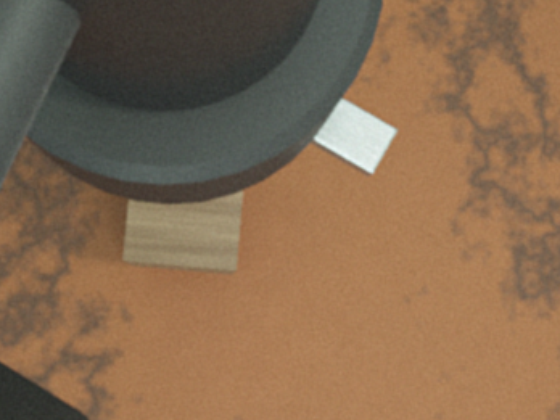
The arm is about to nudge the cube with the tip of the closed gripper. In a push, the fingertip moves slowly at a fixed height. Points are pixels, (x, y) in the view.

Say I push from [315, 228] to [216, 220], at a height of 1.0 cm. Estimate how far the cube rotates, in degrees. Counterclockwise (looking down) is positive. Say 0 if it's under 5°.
0
